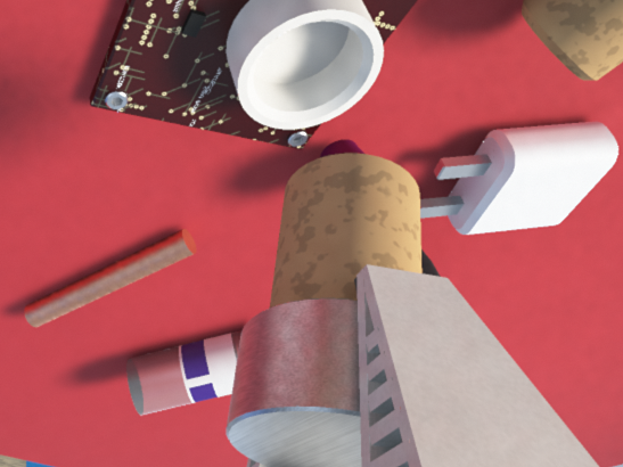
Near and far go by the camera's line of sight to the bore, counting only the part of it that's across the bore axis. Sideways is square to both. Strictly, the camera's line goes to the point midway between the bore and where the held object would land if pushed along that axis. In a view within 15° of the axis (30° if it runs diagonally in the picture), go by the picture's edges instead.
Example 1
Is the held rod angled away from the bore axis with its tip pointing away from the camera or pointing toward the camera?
Away
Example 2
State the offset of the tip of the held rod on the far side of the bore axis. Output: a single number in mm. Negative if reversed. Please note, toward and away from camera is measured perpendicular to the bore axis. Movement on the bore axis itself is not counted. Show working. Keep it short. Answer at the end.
Tip at [350, 191], bore at [310, 75]
Gap along the axis ≈ 37.6 mm
Pushed straight in, it lands at [303, 74]
Its miss has a component of 3.6 px toward the camera
Scale that way ≈ 2.94 px/mm
Offset = 3.6 / 2.94 = 1.2 mm
So: -1.2
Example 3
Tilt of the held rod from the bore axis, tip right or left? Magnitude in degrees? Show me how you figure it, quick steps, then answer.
Tip at [350, 191]
50 mm back along its center line: [337, 418]
If it were straight, that would be at [442, 419]
The difference has a component of 94.6 px left
At about 6.08 px/mm, that's 94.6 / 6.08 = 15.6 mm
Its tail end leans asin(15.6 / 50) = 18° that way, so its tip points right
So: Right, 18°
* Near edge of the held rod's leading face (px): [338, 154]
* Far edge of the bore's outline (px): [324, 110]
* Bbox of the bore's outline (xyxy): [255, 26, 365, 116]
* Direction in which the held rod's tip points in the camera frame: [0.19, -0.82, 0.55]
